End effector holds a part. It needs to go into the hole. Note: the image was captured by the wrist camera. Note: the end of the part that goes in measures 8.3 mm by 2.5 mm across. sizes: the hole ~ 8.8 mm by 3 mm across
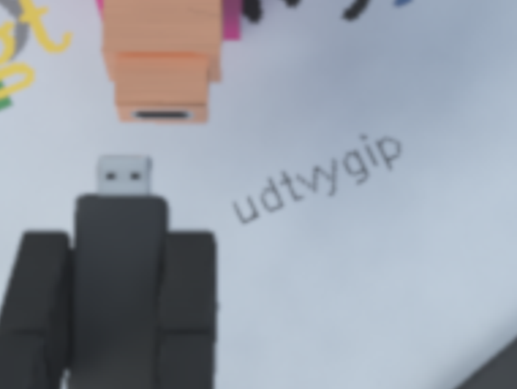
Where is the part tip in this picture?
(124, 157)
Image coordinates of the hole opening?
(162, 114)
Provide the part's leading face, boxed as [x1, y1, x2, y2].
[97, 154, 151, 160]
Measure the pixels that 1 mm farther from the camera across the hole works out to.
2.2
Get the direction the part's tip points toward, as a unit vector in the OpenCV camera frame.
[0.02, -0.97, 0.23]
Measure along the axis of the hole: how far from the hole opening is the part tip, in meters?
0.0098 m
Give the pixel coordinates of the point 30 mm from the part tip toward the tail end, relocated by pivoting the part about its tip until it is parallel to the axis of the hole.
(119, 351)
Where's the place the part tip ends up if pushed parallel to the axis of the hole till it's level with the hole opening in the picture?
(126, 96)
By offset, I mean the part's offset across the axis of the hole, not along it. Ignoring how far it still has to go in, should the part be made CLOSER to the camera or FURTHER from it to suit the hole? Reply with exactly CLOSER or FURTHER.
FURTHER
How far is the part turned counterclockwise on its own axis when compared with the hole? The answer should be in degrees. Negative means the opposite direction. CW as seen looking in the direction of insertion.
0
